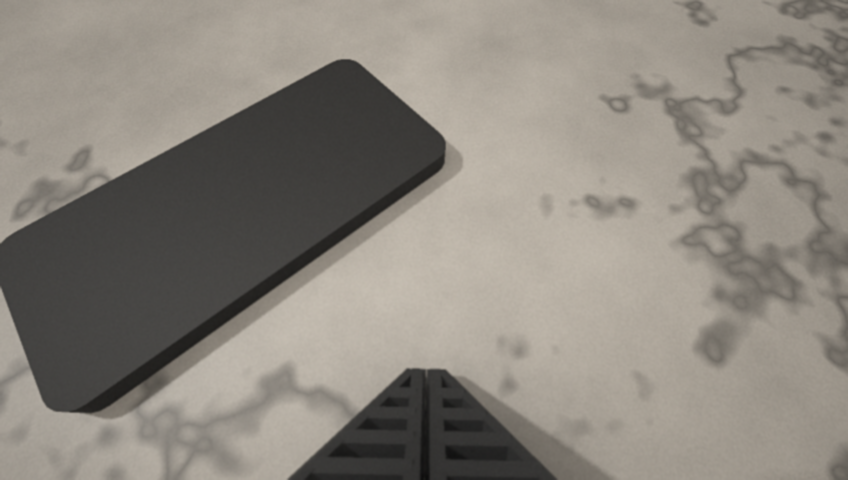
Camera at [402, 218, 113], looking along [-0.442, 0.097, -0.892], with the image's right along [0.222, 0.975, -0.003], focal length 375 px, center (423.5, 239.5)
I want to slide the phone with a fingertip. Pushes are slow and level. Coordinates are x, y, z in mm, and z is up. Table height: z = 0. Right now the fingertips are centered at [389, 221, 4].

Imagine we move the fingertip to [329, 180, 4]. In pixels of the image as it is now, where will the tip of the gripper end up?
[267, 221]

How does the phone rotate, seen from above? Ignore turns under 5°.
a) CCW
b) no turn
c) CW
b

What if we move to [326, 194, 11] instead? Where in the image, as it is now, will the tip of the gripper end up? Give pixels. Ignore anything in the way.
[302, 194]

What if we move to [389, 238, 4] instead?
[488, 361]
